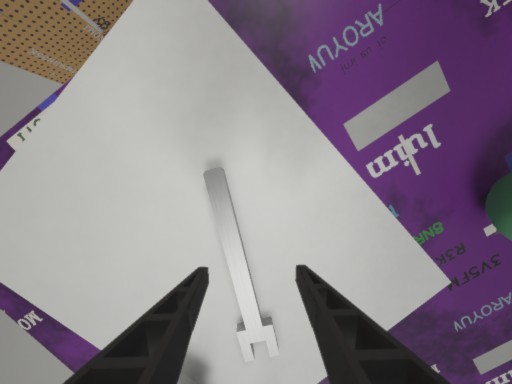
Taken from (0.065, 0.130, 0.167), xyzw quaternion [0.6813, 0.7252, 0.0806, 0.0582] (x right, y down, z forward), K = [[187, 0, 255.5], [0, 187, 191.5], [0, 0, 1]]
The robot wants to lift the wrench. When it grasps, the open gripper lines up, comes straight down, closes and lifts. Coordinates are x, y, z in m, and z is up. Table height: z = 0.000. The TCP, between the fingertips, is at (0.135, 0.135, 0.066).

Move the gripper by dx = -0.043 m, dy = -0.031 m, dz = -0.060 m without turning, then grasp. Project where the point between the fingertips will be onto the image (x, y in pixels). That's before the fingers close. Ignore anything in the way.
(219, 183)

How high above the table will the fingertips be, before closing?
0.006 m

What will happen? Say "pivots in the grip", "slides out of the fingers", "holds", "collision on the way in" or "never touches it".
pivots in the grip

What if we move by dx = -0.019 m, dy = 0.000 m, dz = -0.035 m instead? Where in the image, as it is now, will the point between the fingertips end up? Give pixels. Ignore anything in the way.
(253, 223)

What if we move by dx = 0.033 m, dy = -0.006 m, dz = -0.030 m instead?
(241, 287)

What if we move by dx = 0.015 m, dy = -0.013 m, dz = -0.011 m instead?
(231, 282)

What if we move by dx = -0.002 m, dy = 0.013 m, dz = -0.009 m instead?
(272, 263)
